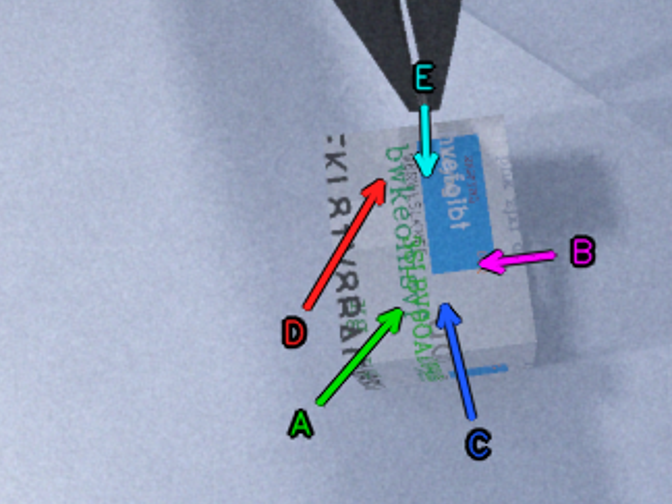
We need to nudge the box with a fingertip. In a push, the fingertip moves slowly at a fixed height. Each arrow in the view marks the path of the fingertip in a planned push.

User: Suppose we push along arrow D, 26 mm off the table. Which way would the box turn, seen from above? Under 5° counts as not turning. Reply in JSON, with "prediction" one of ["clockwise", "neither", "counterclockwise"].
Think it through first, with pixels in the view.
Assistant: The push goes from (307, 307) to (380, 183).
In the view, it goes mostly up.
The center of mass is at (432, 257).
The push's line passes left of the center of mass.
Pushing up, left of the center of mass, turns it clockwise.
Answer: {"prediction": "clockwise"}
